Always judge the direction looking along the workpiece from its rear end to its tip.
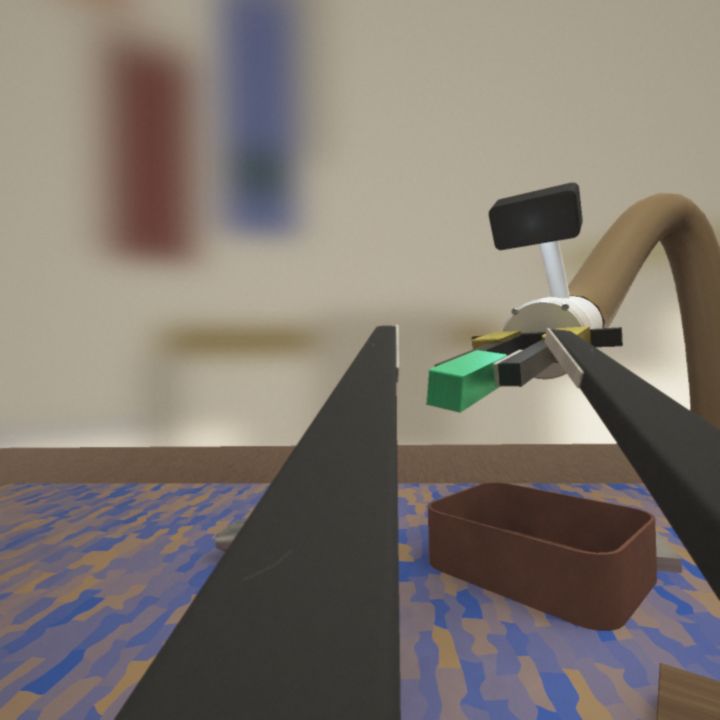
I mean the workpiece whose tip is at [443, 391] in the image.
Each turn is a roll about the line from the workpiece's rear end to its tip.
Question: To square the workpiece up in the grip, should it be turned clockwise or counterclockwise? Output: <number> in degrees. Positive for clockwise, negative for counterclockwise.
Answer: 11
